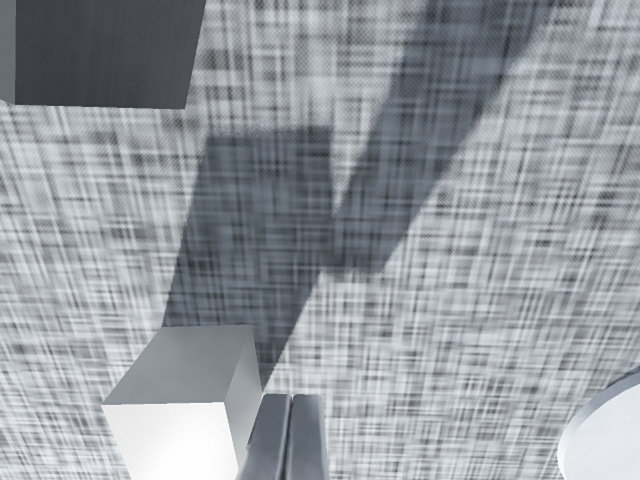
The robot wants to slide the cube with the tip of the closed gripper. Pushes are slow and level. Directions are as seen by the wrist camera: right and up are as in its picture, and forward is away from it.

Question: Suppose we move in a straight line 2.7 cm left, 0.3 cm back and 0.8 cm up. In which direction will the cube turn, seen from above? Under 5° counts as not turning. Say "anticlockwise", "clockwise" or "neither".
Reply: anticlockwise

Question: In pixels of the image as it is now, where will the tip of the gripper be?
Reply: [207, 388]

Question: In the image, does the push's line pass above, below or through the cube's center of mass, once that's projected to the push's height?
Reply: Above it

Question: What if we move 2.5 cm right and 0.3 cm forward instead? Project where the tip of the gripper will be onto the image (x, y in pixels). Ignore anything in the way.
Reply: [367, 405]

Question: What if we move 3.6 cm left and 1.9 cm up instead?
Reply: [183, 352]

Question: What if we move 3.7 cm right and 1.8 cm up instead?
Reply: [405, 355]

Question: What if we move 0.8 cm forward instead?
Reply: [294, 397]

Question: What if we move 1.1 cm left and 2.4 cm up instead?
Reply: [258, 337]
